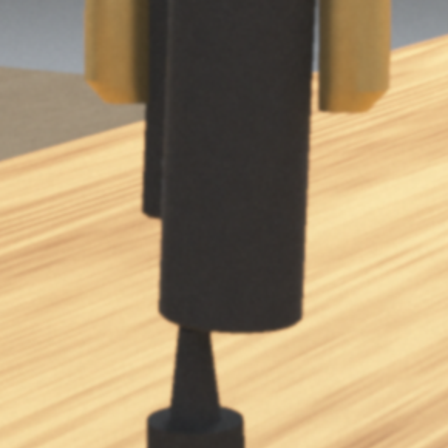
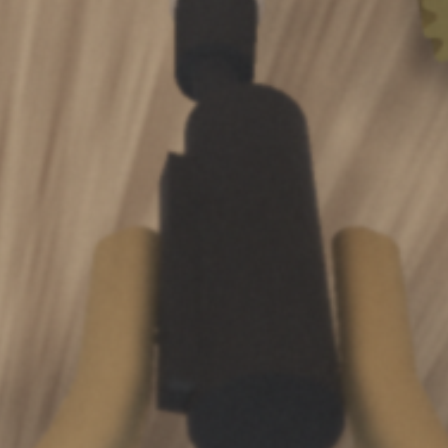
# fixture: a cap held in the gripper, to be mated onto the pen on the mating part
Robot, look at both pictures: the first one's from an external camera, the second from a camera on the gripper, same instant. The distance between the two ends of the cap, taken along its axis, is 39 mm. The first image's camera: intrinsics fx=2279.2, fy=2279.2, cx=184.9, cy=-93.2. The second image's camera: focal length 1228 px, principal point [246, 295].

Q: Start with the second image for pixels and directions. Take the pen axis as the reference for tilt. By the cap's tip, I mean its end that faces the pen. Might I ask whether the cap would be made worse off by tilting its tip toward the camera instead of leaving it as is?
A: No
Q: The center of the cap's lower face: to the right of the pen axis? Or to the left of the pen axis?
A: Right
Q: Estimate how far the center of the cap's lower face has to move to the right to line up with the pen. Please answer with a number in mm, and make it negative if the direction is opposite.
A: -3
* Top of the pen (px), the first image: [194, 327]
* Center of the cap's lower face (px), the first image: [230, 316]
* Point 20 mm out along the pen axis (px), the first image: [190, 103]
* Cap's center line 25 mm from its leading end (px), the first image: [241, 33]
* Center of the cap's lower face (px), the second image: [245, 132]
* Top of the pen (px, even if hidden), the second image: [213, 123]
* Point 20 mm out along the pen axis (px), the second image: [208, 260]
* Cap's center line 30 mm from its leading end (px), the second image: [260, 345]
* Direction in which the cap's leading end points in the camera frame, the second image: [-0.04, -0.70, 0.71]
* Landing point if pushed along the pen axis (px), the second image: [245, 124]
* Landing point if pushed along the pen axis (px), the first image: [230, 330]
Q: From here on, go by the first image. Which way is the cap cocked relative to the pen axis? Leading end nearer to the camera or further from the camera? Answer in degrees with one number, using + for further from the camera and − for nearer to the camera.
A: -1
